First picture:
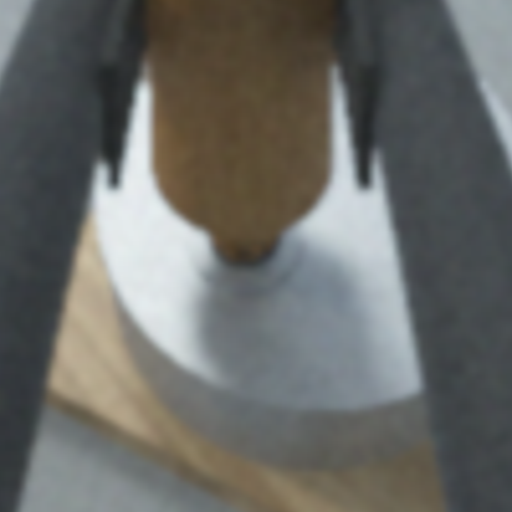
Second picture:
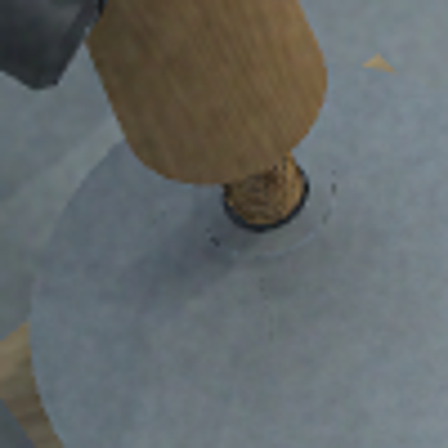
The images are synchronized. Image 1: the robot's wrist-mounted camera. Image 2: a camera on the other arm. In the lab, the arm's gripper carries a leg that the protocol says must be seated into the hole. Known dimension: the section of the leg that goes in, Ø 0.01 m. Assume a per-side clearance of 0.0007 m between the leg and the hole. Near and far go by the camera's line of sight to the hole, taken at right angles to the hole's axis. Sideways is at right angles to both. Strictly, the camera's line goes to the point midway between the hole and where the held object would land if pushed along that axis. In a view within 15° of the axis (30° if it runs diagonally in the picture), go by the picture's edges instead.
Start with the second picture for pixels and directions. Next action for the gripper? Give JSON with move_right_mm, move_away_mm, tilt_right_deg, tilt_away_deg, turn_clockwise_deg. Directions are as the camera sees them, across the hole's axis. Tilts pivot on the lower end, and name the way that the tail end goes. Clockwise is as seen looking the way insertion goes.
{"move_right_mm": -0.2, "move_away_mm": -0.1, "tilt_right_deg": 0, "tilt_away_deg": 0, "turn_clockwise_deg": 0}
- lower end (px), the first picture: x=243, y=232
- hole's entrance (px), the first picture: x=244, y=233
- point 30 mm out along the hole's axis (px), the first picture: x=243, y=127
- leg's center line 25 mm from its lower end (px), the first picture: x=242, y=145
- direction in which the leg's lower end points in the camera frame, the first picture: [0.00, 0.64, 0.76]
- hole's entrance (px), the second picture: x=265, y=192
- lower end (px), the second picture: x=266, y=190
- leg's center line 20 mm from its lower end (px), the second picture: x=227, y=104
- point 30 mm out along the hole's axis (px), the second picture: x=204, y=58
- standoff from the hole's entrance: 0 mm
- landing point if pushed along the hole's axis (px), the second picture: x=266, y=191
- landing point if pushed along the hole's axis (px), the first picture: x=243, y=232

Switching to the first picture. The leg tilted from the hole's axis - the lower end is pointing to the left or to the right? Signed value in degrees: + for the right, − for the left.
0

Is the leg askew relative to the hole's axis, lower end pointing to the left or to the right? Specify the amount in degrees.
0 deg
